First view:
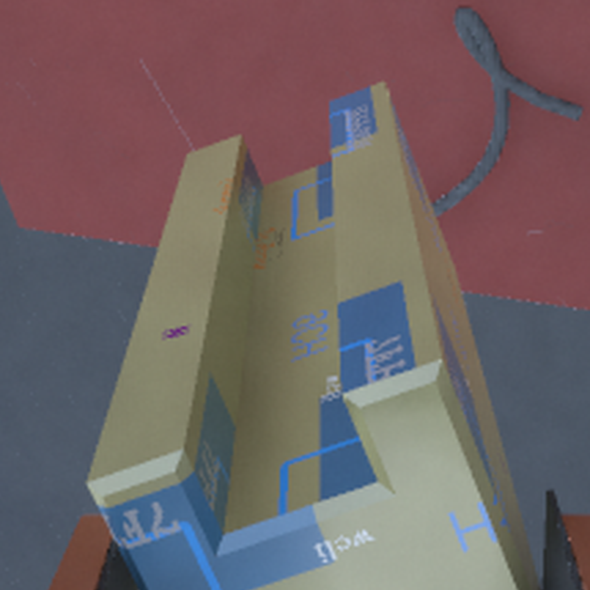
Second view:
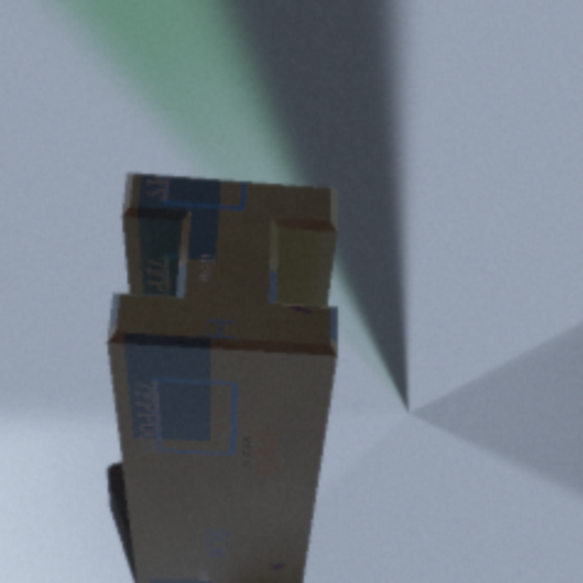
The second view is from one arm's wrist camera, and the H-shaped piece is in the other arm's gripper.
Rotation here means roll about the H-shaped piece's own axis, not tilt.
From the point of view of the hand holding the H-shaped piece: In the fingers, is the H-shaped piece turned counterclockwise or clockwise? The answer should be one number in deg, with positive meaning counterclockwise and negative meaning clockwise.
21
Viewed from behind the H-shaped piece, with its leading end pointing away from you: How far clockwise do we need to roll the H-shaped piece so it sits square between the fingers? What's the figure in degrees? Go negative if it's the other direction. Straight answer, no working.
21
